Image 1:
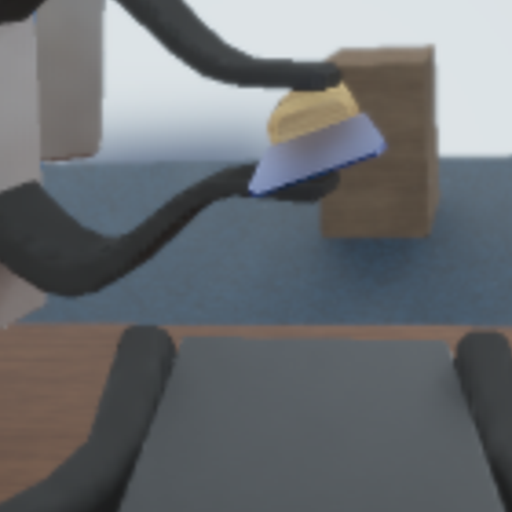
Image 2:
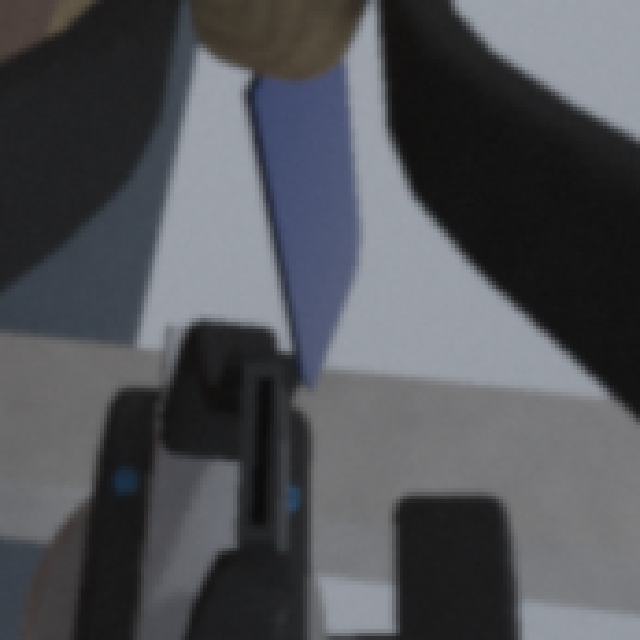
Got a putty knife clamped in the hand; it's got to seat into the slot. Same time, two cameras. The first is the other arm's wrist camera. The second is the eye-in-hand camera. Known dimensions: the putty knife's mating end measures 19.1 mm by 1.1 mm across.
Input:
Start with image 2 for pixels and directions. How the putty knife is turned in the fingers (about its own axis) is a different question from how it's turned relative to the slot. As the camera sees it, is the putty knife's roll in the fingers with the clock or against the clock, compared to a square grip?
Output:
with the clock
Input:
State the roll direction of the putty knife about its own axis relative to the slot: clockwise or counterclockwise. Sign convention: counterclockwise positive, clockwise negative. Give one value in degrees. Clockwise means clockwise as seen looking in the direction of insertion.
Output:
-20
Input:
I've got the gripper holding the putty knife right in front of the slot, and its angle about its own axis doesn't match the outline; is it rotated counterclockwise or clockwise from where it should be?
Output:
It's rotated 20° clockwise from where it should be.
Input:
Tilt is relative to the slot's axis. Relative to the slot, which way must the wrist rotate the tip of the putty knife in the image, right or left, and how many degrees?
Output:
Left, 4 degrees
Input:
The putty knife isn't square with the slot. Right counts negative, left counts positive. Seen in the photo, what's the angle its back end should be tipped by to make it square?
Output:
-4°
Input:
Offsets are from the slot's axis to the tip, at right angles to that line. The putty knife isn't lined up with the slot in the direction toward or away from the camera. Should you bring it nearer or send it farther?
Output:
Farther
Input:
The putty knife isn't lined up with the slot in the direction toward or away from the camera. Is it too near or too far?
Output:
Too near
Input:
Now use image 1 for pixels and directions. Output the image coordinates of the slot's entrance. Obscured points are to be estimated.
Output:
(314, 371)
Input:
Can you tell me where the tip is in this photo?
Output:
(317, 174)
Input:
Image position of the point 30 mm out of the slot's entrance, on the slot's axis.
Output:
(315, 284)
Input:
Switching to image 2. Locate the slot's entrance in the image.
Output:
(260, 447)
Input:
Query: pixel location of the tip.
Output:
(334, 329)
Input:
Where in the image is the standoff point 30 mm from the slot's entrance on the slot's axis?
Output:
(254, 368)
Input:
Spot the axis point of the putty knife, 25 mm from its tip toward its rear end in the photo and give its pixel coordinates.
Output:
(321, 237)
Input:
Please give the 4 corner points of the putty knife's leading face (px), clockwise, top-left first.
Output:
(353, 272), (356, 273), (313, 391), (309, 389)
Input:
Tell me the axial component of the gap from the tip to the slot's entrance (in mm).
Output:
43.1
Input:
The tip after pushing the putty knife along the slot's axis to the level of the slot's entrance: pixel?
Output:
(331, 449)
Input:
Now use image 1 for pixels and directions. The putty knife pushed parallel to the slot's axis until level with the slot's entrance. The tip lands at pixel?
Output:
(316, 259)
